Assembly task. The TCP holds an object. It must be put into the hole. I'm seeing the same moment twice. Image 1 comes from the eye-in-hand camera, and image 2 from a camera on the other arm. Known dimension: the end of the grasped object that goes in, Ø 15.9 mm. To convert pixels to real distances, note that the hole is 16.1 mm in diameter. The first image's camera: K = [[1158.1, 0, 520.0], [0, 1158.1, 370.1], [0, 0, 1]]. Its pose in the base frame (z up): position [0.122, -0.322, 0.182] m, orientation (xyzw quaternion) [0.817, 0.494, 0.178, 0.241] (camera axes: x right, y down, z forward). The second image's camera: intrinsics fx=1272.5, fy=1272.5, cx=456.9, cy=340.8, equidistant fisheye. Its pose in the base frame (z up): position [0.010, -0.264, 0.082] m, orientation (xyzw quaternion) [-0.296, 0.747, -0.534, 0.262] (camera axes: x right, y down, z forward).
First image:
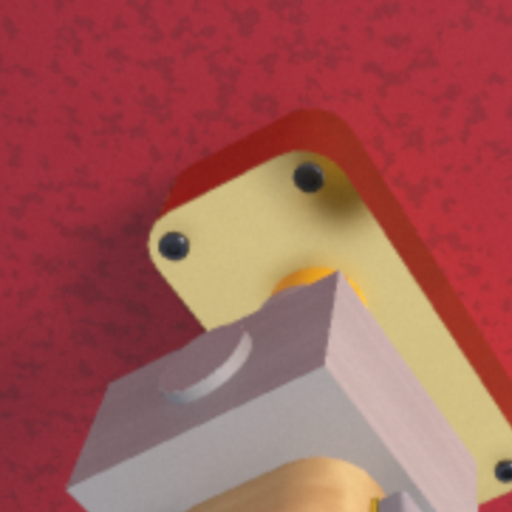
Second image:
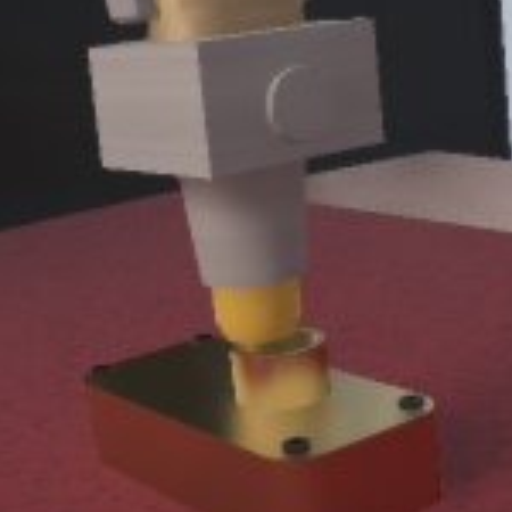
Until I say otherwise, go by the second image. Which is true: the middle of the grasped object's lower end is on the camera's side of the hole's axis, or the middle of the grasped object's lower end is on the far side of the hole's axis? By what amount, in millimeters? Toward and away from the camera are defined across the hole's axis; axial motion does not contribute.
Camera's side, 18.8 mm
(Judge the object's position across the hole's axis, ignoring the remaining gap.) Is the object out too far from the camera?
No
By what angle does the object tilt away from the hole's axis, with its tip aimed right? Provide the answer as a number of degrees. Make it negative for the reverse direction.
0
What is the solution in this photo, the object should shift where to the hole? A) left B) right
B
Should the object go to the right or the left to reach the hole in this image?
The right
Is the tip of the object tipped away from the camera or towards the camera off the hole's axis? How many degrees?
0°
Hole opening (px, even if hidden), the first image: (305, 368)
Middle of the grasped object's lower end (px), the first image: (320, 299)
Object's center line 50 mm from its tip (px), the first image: (285, 502)
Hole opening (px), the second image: (277, 341)
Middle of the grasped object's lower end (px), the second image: (261, 333)
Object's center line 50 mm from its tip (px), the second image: (230, 61)
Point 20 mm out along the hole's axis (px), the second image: (265, 244)
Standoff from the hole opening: 7.4 mm
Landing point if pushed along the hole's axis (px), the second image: (265, 371)
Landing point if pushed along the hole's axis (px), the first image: (324, 277)
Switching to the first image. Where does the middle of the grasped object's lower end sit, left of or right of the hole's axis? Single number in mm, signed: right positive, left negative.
0.6
